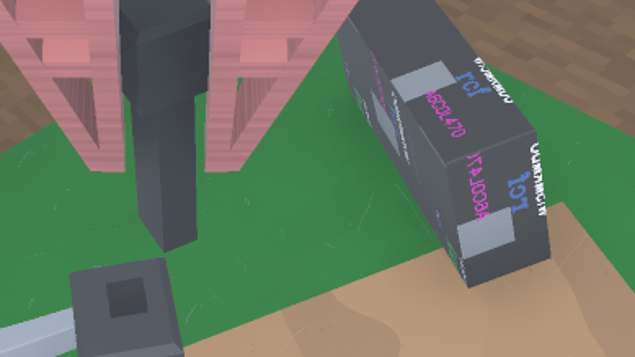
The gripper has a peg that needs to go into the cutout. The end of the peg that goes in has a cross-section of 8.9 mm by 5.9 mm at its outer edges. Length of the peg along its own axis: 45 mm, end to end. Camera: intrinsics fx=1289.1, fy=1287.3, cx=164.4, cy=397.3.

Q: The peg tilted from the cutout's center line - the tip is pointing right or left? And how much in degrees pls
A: 3 deg left
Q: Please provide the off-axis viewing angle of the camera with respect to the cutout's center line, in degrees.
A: 51
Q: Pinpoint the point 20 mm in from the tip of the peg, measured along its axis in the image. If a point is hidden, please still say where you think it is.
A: [163, 136]
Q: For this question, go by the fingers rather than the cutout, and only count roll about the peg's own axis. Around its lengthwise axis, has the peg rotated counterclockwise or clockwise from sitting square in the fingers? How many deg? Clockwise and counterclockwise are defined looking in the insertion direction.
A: 27 deg counterclockwise
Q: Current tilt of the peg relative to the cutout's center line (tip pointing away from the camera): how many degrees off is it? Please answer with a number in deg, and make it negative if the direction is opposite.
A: 12
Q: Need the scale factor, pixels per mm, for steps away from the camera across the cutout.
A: 3.9
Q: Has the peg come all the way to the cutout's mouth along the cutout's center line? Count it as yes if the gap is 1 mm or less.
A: No
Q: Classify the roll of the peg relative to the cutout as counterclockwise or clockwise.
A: Counterclockwise
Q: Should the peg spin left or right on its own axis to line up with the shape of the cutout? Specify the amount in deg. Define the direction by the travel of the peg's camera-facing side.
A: 19 deg left
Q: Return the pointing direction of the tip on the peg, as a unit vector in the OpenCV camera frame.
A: [0.03, 0.57, 0.82]
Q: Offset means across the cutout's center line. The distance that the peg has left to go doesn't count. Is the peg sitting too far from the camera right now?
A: Yes
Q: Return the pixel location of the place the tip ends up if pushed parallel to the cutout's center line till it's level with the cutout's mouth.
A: [174, 276]
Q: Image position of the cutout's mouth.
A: [126, 297]
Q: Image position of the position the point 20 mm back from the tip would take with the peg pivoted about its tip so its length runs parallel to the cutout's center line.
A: [152, 119]
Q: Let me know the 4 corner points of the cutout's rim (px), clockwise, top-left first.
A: [105, 283], [142, 277], [148, 312], [110, 318]
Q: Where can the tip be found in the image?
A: [167, 227]
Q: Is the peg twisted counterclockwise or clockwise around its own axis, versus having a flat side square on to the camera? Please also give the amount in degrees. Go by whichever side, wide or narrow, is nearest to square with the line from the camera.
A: 25 deg counterclockwise
